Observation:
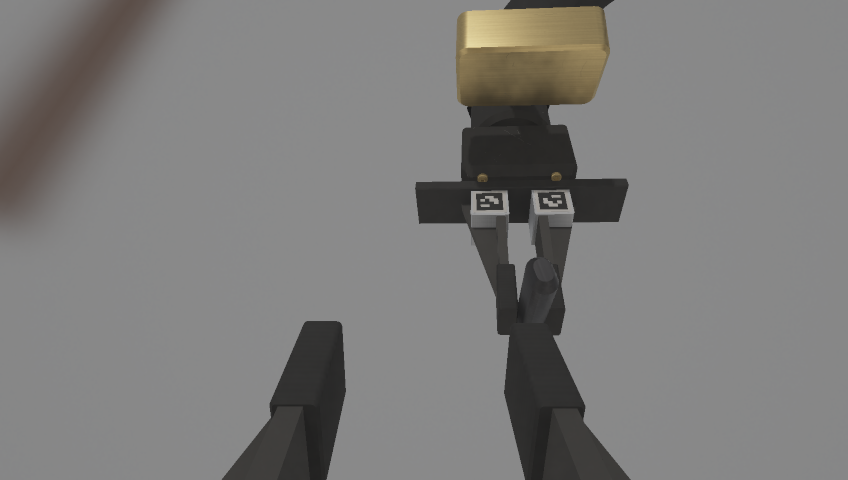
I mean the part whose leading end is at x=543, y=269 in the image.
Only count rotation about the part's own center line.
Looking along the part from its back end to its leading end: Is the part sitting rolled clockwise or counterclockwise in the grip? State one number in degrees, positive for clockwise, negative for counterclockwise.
15.5
